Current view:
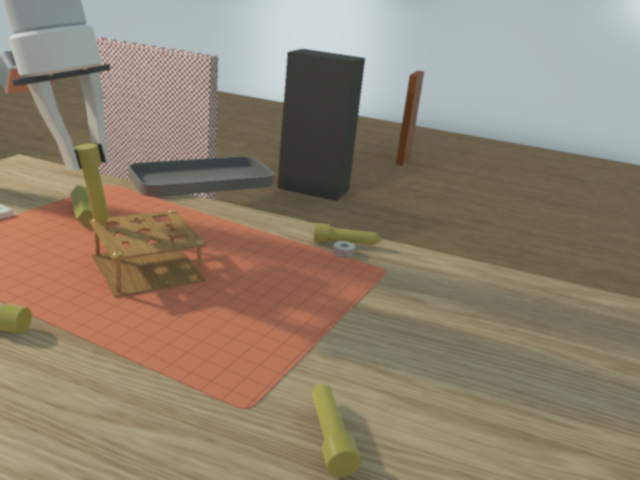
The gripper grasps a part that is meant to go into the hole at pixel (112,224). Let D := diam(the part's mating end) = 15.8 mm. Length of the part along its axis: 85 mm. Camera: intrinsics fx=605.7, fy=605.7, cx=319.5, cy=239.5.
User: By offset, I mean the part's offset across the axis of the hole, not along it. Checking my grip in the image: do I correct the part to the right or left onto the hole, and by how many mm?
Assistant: Right, 9 mm
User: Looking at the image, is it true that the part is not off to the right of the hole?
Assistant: Yes
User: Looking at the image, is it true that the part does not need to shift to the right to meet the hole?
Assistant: No
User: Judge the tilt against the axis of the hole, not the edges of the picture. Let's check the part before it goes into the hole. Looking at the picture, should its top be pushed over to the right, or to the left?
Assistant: Right
